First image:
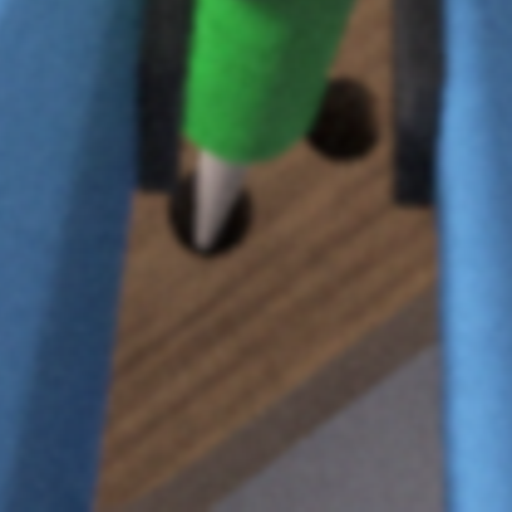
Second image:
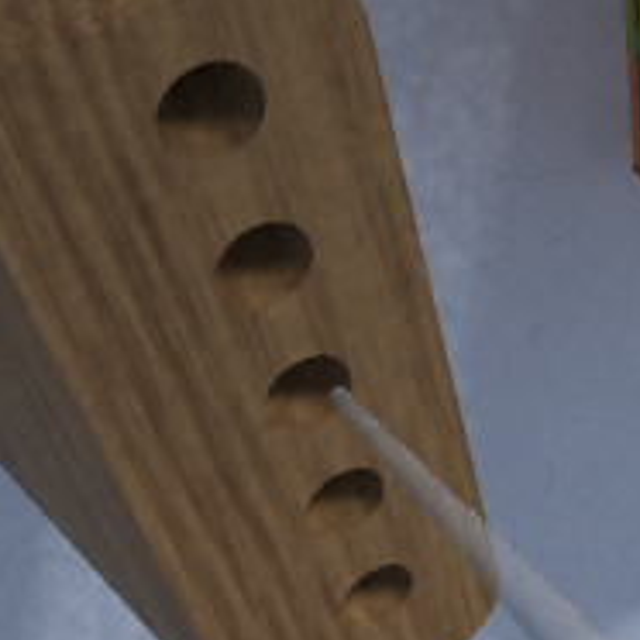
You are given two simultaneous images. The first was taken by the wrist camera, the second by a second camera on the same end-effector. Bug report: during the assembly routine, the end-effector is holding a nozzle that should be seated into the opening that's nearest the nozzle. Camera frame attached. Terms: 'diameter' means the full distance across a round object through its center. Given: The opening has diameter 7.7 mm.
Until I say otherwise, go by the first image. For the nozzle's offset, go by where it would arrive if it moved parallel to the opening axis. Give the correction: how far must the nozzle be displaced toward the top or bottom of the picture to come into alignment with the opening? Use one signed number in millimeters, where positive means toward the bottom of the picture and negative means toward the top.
-4.7 mm
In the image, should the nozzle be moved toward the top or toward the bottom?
Top
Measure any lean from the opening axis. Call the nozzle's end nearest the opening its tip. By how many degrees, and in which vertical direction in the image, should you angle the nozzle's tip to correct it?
4° up
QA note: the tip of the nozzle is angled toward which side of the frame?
Left
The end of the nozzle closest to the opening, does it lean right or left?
It leans left.
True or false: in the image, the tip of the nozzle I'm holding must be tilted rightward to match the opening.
True
